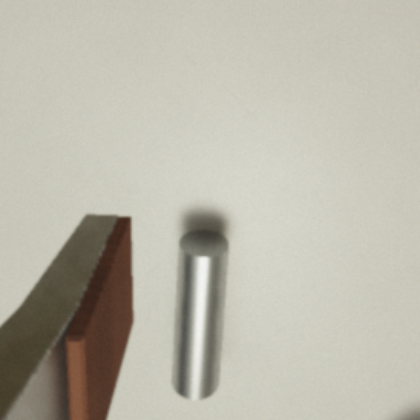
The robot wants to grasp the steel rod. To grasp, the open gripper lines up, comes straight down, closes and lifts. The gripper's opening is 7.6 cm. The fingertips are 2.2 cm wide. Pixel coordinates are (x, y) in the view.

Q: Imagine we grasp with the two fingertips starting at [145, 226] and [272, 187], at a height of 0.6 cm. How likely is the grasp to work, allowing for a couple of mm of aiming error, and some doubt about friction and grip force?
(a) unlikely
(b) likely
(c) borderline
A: a
